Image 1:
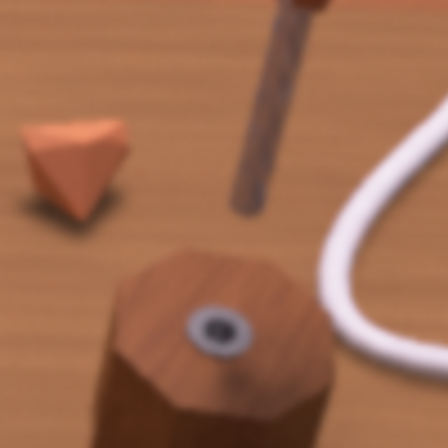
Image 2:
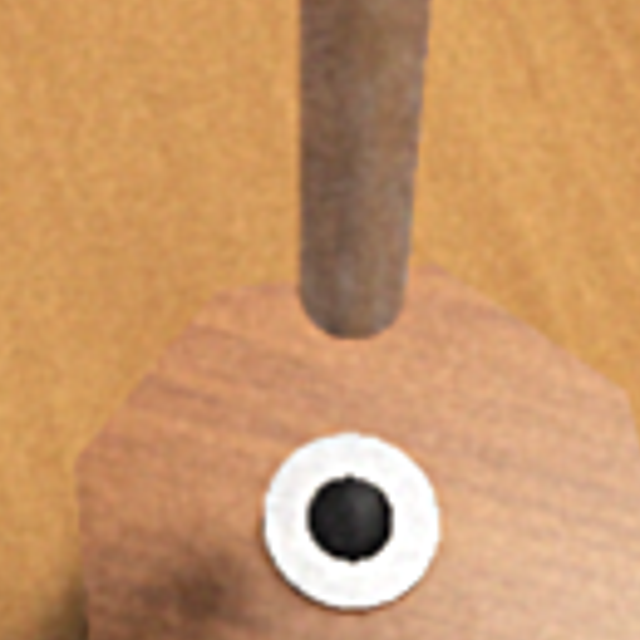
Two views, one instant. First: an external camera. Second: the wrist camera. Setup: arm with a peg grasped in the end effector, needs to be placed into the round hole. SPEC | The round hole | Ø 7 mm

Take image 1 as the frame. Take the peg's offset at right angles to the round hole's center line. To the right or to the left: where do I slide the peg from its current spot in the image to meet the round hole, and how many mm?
To the right, 1.1 mm
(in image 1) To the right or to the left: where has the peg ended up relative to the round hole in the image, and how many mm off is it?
To the left, 1.1 mm
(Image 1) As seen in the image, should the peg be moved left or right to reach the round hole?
Right
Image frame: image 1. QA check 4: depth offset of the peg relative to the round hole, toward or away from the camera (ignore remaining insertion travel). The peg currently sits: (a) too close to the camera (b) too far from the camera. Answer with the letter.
a
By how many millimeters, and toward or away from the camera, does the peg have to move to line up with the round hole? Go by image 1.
1.3 mm away from the camera.
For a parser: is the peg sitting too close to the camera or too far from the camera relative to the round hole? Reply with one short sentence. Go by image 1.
It is too close to the camera.
